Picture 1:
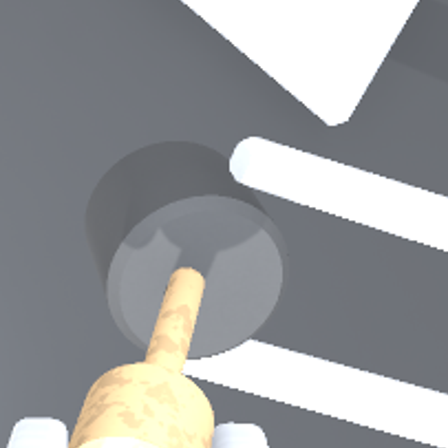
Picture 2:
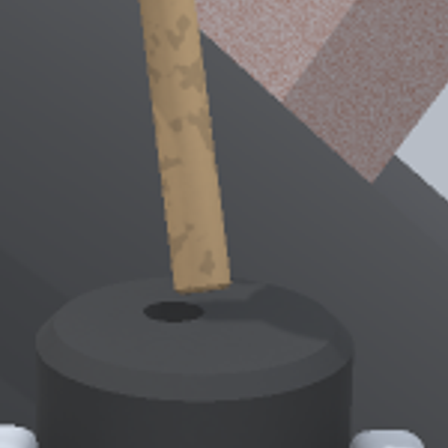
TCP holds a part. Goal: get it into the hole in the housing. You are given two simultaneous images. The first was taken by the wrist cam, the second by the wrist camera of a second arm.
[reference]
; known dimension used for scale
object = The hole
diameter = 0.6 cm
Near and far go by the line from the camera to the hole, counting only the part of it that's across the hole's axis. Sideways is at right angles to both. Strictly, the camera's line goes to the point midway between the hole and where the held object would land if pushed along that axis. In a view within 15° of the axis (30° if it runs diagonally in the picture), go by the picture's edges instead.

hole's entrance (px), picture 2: (173, 311)
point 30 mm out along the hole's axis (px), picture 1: (233, 400)
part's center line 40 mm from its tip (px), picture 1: (145, 432)

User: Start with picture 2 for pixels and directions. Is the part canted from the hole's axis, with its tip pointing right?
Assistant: yes
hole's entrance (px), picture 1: (182, 292)
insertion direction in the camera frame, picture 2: [-0.01, 0.97, 0.22]
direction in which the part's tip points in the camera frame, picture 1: [0.19, -0.40, 0.90]

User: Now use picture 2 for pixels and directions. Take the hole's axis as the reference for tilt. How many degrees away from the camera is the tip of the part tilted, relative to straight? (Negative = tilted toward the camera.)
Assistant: -20.2°

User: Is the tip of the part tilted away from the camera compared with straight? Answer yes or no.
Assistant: no
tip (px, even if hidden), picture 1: (187, 281)
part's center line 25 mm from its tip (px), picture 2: (172, 44)
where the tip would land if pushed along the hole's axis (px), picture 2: (203, 308)

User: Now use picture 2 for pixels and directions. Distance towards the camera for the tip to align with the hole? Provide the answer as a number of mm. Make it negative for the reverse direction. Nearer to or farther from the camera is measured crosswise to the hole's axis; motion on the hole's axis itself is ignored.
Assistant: +0.9

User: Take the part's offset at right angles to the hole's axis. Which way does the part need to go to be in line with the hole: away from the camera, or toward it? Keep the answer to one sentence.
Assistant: It needs to go toward the camera.
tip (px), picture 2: (203, 291)
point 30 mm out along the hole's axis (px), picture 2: (176, 10)

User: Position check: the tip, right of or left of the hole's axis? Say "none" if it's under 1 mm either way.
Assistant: right

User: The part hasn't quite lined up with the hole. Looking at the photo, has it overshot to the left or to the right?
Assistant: It has overshot to the right.
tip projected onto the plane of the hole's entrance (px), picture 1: (184, 276)
